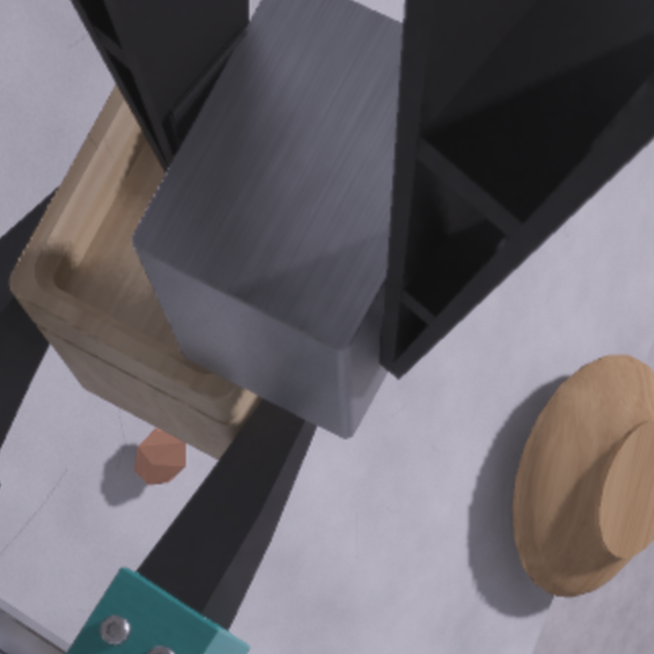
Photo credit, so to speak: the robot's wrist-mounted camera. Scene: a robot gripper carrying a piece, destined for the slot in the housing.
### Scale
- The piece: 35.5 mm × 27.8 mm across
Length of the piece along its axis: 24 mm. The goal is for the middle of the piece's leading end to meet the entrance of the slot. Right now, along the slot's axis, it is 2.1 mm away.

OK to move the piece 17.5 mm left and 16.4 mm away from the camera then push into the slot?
Yes. It's already straight, so go ahead.
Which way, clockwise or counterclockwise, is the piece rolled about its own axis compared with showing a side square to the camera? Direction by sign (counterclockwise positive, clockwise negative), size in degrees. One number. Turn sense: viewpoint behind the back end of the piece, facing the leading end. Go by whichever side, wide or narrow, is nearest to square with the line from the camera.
-33.6
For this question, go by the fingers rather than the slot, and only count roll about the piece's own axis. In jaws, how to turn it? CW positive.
+12.0°
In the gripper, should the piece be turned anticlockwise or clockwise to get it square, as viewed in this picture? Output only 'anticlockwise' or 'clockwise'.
clockwise
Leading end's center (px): x=323, y=289
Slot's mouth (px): x=187, y=211
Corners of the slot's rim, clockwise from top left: x=161, y=59, x=331, y=147, x=213, y=364, x=43, y=275
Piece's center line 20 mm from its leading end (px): x=314, y=183
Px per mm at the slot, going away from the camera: 6.7
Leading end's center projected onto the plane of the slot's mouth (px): x=324, y=298
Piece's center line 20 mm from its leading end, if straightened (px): x=320, y=185
